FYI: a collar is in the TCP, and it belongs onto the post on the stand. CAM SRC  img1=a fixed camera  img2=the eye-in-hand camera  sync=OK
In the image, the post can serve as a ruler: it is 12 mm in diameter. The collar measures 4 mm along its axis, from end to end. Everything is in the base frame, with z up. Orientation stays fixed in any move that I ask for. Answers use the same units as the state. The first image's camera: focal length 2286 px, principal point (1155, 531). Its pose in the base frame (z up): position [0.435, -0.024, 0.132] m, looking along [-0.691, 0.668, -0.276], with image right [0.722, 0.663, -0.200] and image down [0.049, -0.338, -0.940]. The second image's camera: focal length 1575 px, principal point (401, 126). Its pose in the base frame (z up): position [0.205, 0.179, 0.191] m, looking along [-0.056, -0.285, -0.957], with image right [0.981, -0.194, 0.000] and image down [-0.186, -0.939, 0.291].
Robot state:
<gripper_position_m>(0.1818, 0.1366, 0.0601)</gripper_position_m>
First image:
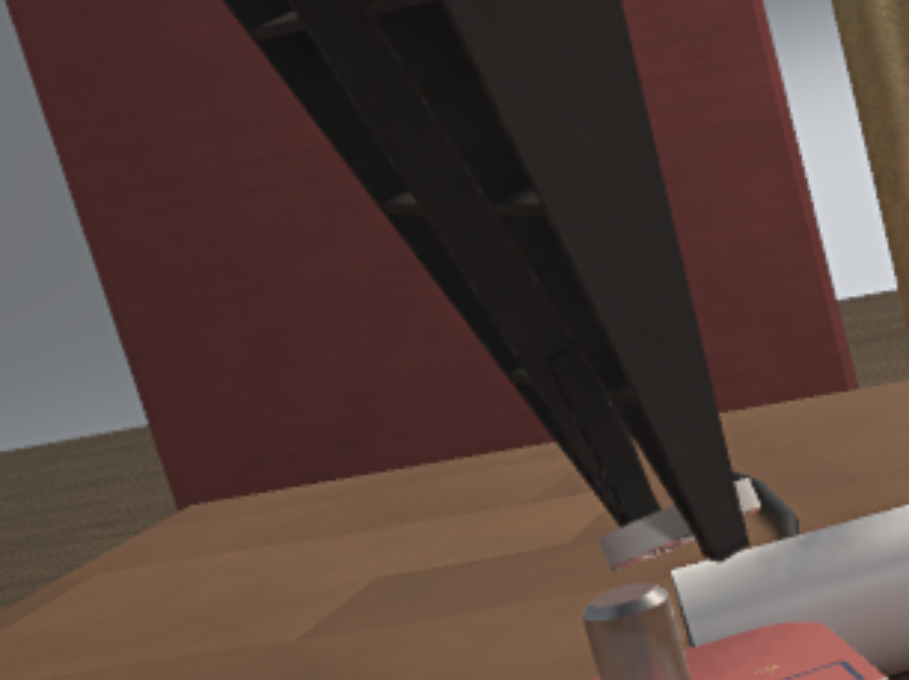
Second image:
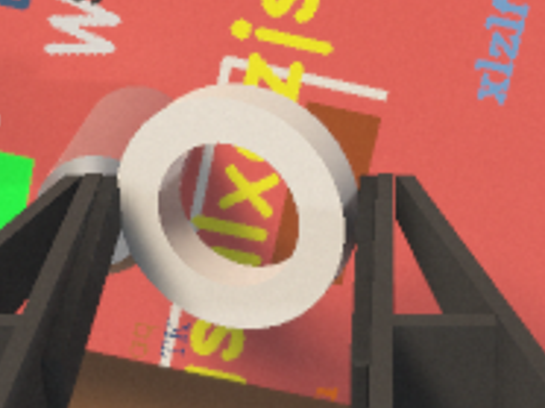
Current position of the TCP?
(0.1818, 0.1366, 0.0601)
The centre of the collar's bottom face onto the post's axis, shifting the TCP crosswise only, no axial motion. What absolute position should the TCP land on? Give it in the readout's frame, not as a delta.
(0.1659, 0.1344, 0.0601)
